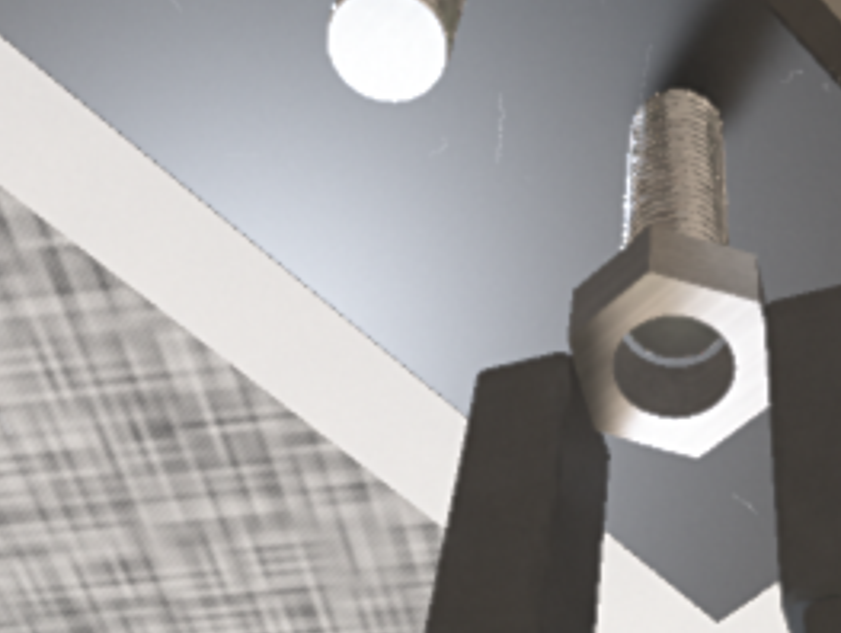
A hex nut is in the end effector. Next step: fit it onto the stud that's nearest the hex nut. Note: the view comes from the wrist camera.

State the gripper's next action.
It's lined up and straight, so slide it straight on.
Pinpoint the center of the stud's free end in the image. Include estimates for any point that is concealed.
[675, 314]
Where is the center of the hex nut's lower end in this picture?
[675, 316]
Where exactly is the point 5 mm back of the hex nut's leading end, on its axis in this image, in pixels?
[674, 354]
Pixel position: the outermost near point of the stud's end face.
[676, 266]
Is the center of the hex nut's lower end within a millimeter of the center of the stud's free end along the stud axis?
Yes
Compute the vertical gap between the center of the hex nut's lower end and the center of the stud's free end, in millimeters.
0.3 mm
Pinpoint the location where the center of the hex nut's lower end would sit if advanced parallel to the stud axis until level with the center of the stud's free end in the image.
[675, 313]
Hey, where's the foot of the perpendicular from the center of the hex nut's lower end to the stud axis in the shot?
[675, 316]
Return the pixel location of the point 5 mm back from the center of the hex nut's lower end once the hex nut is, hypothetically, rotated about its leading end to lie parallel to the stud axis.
[675, 355]
